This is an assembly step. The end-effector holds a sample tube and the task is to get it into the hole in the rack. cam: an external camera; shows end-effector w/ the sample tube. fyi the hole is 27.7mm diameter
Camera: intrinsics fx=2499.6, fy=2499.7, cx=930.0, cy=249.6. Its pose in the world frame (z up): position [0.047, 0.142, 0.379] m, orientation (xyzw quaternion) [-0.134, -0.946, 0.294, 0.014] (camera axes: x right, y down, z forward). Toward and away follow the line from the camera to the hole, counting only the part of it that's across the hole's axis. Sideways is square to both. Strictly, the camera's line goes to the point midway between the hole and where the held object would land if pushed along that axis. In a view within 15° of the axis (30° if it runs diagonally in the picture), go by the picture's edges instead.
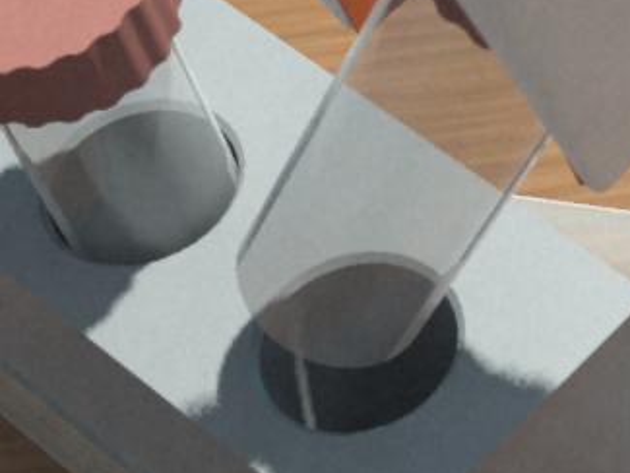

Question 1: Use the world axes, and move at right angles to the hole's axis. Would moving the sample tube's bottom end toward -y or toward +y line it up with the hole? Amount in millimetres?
+y, 2.6 mm

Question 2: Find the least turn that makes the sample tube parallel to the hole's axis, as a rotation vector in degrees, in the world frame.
[5, 32, 0]

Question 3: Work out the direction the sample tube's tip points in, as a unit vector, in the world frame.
[0.54, -0.08, -0.84]

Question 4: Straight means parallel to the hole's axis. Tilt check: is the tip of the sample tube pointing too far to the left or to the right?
left

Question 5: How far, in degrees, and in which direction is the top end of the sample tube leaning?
30° to the right

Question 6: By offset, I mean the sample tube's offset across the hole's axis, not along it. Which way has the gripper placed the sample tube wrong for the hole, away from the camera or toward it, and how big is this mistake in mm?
Away from the camera, 2.7 mm.

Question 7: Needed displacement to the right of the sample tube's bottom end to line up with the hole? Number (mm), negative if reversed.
0.2

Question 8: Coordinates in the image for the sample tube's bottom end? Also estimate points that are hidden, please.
x=330, y=287

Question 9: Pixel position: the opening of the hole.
x=356, y=341

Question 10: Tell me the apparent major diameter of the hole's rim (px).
206 px

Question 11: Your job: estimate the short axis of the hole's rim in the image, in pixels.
162 px

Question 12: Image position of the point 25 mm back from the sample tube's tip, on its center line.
x=394, y=184

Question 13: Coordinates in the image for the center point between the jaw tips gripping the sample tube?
x=512, y=66

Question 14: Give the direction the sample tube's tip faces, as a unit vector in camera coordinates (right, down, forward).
[-0.49, 0.54, 0.68]

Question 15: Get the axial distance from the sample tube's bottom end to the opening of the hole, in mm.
10.2 mm

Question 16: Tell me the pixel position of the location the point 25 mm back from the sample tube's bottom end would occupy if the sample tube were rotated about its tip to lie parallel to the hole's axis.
x=280, y=179

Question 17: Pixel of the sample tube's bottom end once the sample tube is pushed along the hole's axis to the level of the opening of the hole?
x=348, y=327

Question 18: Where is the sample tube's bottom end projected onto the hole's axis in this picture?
x=338, y=301

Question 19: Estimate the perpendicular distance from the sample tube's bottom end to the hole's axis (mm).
2.7 mm
